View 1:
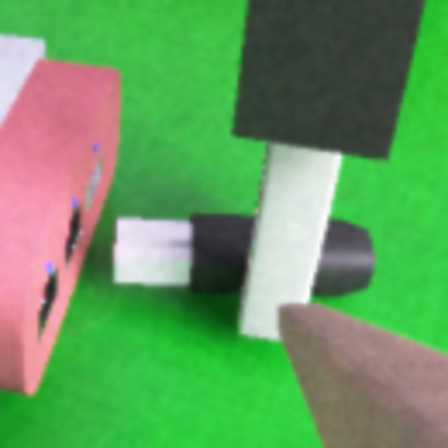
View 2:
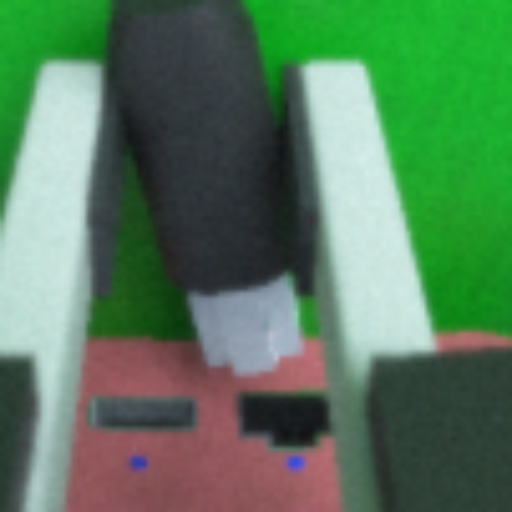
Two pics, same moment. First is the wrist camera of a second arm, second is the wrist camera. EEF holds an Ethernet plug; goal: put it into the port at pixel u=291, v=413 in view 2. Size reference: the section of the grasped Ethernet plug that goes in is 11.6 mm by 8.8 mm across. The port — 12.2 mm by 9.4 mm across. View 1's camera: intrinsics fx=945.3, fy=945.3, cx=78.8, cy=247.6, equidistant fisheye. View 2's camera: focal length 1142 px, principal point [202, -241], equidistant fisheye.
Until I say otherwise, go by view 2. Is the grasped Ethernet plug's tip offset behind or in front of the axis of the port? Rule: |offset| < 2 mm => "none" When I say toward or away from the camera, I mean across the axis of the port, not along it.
Behind

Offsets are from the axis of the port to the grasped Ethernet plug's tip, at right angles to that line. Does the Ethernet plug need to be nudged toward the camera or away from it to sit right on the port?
Toward it

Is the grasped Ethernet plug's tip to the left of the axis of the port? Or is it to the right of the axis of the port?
Left

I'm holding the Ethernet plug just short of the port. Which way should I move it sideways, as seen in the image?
Right.

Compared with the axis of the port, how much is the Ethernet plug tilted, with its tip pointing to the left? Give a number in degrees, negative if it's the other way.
-11

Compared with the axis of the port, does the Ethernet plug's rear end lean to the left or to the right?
Left

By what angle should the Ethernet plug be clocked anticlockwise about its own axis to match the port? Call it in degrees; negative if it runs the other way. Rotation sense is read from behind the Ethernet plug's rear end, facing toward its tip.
0

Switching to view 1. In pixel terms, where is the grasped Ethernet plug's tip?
[114, 250]

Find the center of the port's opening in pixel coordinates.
[72, 237]

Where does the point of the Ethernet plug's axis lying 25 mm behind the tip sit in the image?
[239, 254]

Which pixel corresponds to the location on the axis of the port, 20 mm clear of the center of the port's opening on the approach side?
[175, 254]

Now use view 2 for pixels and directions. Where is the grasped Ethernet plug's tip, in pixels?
[254, 343]

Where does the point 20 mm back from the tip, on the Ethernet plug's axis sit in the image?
[225, 225]

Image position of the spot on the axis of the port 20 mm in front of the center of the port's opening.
[298, 300]

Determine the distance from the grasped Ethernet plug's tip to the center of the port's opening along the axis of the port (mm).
7

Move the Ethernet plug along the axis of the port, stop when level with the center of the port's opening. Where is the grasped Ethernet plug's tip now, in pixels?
[253, 383]

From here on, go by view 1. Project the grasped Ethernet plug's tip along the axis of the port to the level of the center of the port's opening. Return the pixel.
[78, 244]

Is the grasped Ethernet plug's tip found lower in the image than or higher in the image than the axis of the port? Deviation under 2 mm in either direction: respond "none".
none

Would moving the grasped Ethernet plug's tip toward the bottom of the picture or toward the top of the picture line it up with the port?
Up

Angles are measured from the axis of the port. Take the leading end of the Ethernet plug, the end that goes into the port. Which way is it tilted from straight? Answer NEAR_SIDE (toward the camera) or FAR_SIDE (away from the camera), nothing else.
NEAR_SIDE

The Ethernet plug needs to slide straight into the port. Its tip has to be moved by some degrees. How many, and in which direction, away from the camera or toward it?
8 degrees, away from the camera.
